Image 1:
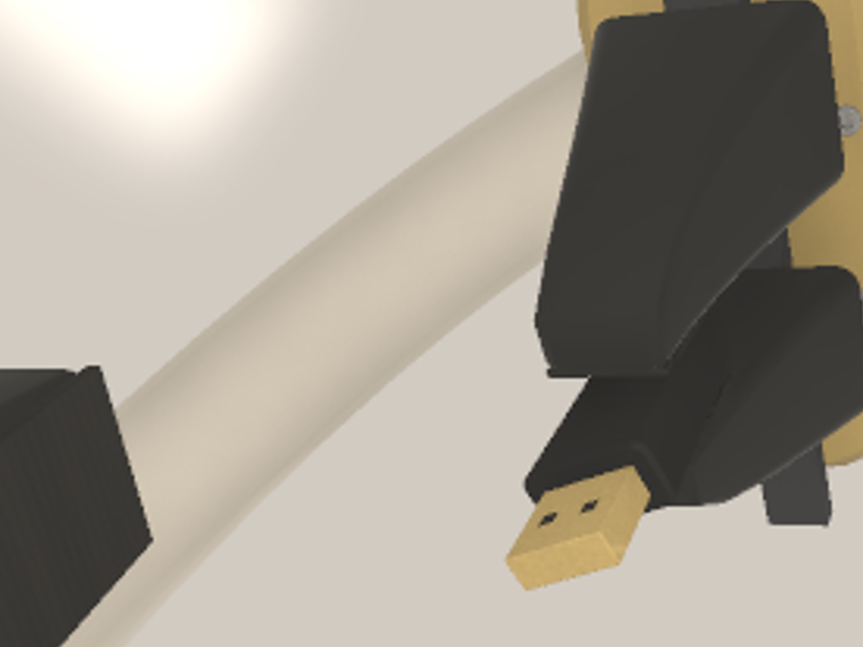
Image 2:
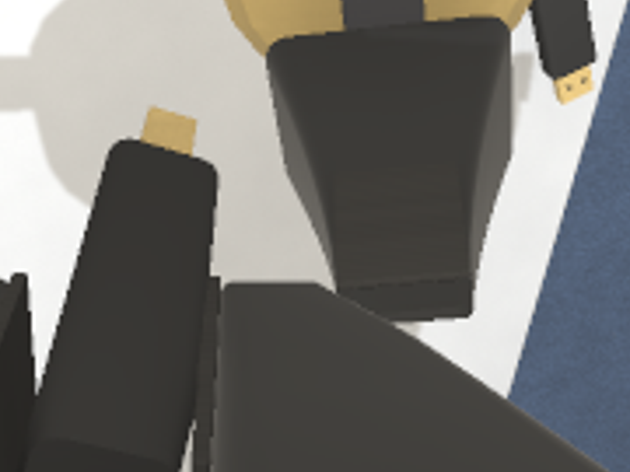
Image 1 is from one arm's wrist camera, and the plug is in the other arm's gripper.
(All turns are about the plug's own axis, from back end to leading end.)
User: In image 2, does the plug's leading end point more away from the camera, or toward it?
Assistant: Away

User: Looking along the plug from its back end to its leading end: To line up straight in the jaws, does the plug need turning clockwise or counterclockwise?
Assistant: Counterclockwise
